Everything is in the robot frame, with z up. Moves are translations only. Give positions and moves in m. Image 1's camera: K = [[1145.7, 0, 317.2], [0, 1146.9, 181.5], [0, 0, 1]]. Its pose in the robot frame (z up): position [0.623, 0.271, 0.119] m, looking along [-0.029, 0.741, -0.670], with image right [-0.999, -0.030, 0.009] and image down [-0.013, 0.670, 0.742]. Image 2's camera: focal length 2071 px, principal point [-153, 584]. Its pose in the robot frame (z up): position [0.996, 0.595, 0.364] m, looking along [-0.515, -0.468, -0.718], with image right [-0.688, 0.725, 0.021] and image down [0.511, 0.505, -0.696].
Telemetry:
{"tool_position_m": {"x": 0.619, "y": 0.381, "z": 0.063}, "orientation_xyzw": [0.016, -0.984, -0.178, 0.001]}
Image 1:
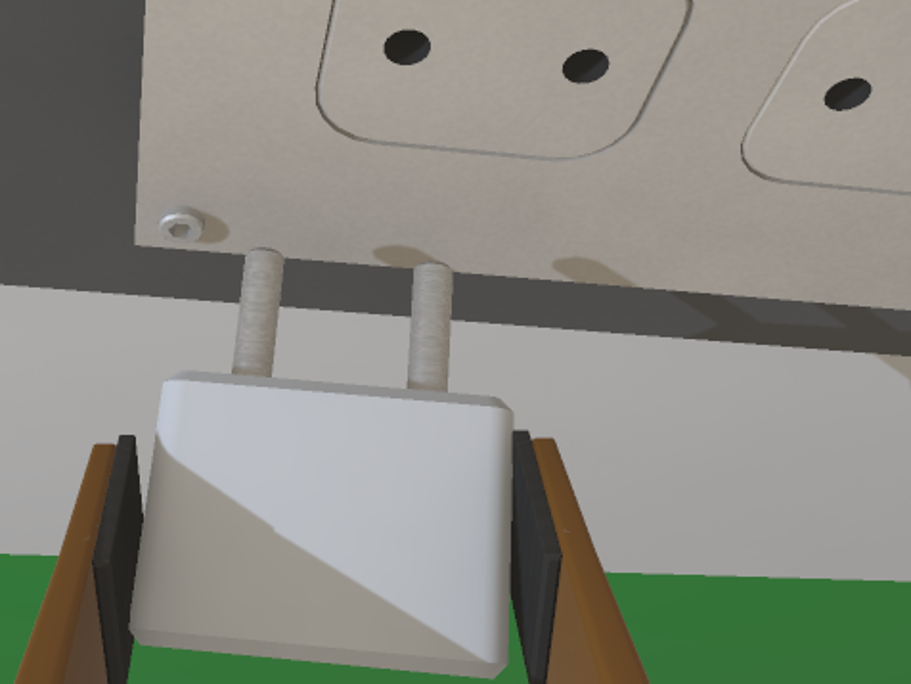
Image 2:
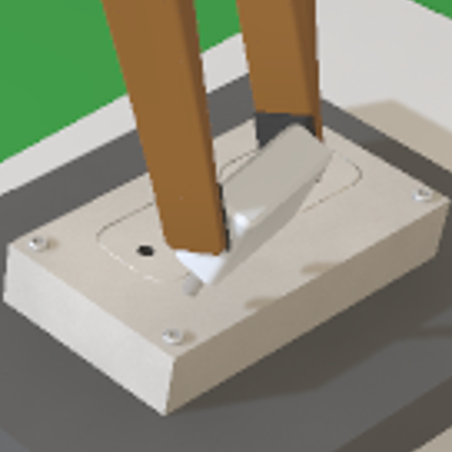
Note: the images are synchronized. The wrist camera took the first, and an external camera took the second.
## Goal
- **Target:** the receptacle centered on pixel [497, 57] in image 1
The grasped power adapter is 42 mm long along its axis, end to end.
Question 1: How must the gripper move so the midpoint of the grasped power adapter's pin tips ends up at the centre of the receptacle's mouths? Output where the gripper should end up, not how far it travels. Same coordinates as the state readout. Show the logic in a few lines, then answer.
Now at {"x": 0.619, "y": 0.381, "z": 0.063}
Move by {"x": -0.014, "y": -0.023, "z": -0.009}
x: 0.619 - 0.014 = 0.605
y: 0.381 - 0.023 = 0.358
z: 0.063 - 0.009 = 0.054
=> {"x": 0.605, "y": 0.358, "z": 0.054}
